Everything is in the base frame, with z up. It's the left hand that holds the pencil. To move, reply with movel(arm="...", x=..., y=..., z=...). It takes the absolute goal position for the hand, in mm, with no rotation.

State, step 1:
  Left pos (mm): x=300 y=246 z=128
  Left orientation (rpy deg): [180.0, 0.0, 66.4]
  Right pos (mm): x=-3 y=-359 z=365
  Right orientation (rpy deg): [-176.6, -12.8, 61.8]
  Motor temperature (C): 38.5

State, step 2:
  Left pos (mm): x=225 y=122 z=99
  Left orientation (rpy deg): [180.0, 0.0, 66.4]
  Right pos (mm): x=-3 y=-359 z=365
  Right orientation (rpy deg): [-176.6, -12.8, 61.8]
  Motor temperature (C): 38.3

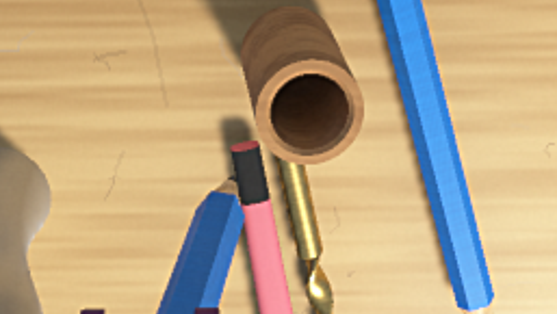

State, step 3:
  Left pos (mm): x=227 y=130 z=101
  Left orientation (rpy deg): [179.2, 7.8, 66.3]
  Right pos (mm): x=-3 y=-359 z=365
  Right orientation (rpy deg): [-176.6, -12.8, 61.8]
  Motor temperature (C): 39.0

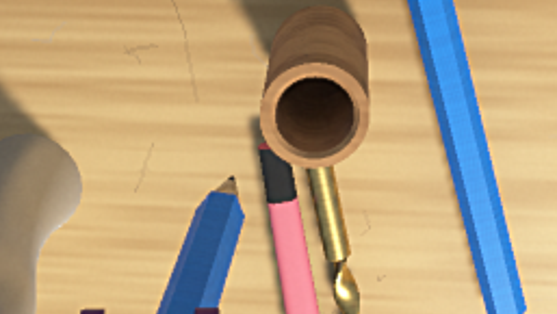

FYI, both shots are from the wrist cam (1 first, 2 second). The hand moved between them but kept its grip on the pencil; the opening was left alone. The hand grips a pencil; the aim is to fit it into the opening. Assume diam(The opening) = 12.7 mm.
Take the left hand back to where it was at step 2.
movel(arm="left", x=225, y=122, z=99)
